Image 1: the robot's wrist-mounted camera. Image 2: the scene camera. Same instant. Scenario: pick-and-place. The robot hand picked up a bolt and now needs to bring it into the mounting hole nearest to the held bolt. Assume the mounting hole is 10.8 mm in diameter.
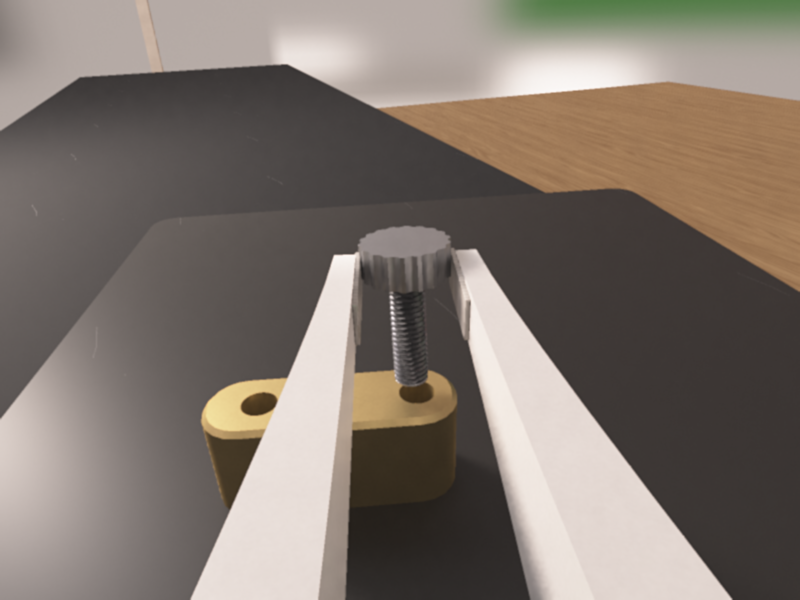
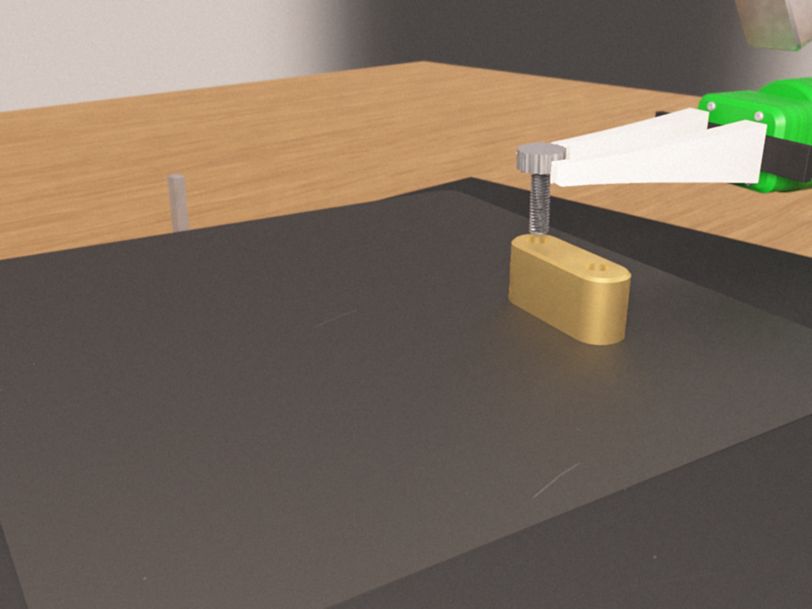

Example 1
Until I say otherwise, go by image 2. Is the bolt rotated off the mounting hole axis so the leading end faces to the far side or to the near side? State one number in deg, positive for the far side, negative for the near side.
+3
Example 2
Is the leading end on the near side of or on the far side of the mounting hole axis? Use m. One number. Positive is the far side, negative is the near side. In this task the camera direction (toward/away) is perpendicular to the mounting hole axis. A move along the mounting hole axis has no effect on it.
-0.0013
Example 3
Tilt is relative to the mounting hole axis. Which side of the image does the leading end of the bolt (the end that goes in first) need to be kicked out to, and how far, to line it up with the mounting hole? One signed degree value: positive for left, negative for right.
2°
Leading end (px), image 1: x=411, y=377
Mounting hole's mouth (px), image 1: x=416, y=392
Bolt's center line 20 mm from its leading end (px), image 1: x=408, y=317
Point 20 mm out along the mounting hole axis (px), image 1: x=415, y=335
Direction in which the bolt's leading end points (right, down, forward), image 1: [0.05, 0.90, 0.44]
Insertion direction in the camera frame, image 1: [0.03, 0.88, 0.48]
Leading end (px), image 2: x=538, y=231
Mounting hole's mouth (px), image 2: x=537, y=240
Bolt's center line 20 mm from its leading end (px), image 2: x=540, y=193
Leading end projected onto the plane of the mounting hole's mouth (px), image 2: x=538, y=241
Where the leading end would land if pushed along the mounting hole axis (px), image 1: x=411, y=391
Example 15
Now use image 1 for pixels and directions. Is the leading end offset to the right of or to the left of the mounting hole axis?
Left
